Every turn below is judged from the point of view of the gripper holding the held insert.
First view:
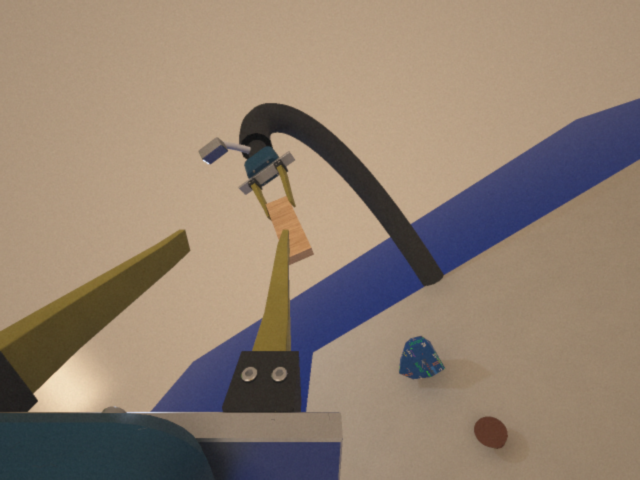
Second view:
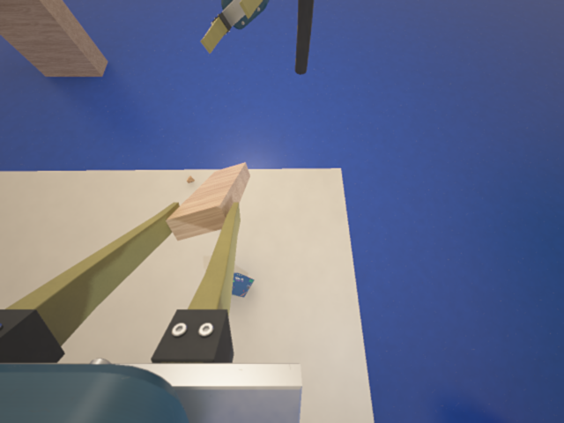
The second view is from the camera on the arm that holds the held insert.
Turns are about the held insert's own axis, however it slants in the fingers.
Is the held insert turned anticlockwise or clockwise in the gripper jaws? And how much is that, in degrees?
Anticlockwise, 16°

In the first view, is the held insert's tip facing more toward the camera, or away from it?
Toward

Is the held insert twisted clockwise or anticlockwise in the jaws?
Anticlockwise
